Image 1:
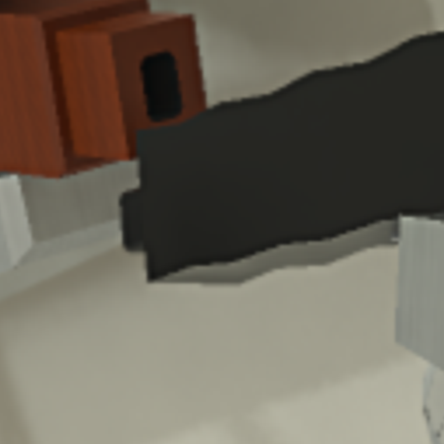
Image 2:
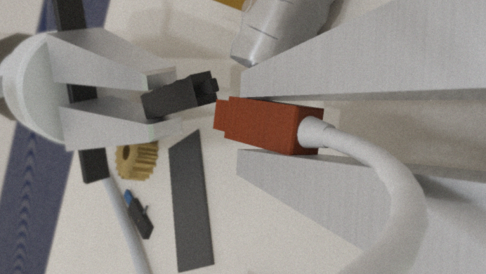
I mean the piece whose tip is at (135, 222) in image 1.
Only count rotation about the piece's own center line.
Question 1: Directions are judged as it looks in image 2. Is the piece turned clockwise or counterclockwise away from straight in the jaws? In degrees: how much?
1° counterclockwise
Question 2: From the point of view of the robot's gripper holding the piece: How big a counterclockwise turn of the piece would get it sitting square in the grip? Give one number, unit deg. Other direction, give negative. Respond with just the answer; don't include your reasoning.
1
